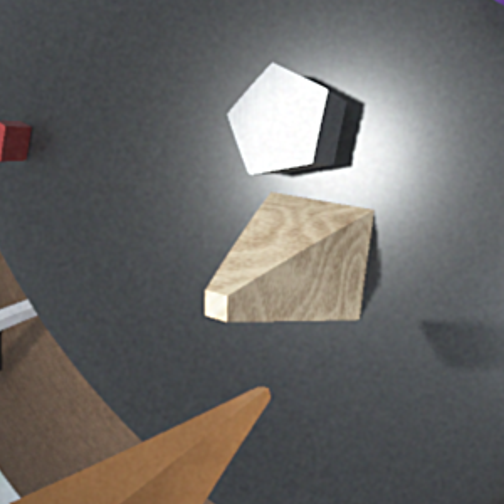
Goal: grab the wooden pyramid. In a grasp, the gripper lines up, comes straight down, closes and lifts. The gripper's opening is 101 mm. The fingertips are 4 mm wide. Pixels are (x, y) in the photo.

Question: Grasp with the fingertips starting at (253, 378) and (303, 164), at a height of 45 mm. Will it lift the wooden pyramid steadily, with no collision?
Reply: Yes
